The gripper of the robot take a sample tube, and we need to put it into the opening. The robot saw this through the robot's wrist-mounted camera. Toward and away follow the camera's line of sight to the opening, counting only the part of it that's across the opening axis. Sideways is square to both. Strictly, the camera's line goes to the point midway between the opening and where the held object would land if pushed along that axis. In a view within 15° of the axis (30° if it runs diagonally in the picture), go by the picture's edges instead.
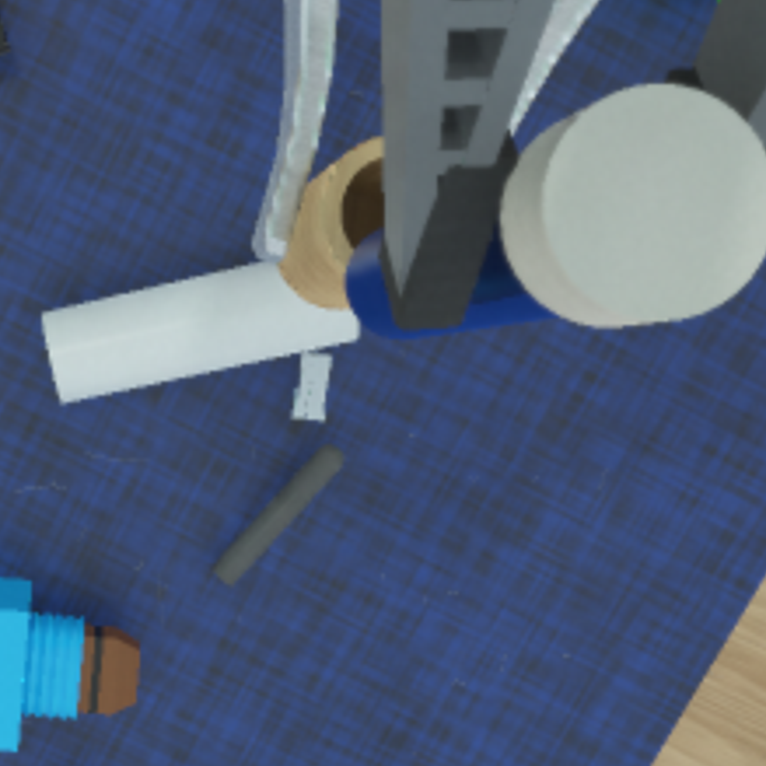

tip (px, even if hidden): (400, 283)
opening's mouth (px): (399, 213)
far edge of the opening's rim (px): (454, 191)
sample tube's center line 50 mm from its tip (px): (521, 245)
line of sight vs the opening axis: 16°
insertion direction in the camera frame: [-0.03, 0.00, 1.00]
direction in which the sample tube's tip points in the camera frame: [-0.03, 0.00, 1.00]
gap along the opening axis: 0.4 cm
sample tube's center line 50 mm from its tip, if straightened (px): (521, 245)
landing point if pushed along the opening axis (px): (392, 285)

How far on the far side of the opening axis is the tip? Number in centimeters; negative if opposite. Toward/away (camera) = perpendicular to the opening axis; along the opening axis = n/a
-0.5

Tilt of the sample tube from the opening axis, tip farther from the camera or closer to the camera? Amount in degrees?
0°

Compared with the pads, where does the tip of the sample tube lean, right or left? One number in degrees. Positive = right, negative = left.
0
